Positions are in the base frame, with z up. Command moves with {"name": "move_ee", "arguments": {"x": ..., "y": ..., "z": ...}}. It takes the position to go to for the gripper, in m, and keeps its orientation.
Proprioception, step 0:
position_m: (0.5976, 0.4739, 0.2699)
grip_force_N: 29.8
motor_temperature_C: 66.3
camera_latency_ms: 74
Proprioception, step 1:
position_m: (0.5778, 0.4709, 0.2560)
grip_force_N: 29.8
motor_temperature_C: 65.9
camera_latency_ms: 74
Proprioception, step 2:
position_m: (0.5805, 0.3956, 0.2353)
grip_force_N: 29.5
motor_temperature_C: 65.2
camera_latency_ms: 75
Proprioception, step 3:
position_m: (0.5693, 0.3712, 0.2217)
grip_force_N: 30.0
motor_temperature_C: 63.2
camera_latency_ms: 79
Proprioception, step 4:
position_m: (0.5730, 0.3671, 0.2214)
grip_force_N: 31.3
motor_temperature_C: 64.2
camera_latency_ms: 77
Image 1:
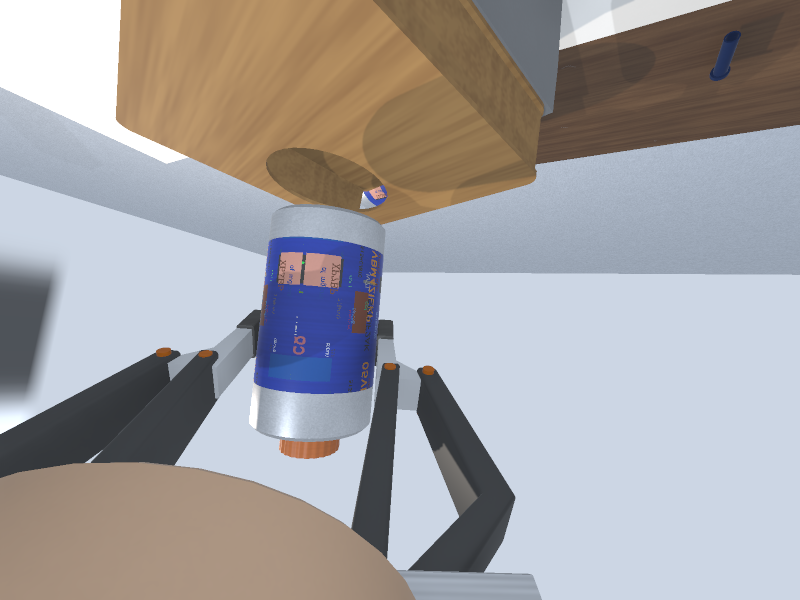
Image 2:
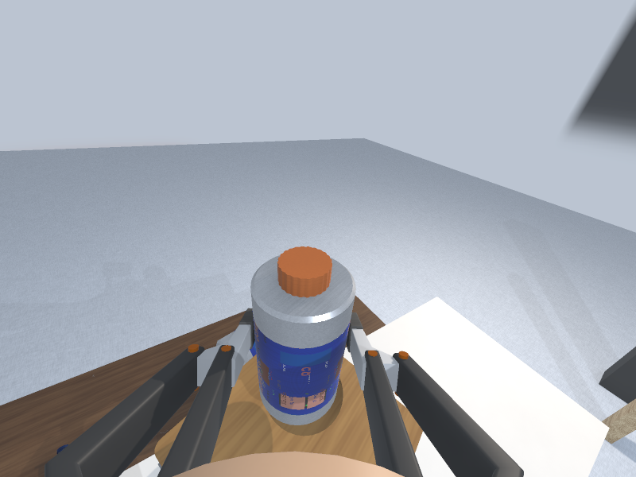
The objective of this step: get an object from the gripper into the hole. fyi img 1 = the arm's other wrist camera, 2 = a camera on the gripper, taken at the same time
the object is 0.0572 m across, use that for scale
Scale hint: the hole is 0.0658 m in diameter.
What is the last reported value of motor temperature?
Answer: 64.2 C
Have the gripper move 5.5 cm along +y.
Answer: {"name": "move_ee", "arguments": {"x": 0.5730, "y": 0.4221, "z": 0.2214}}
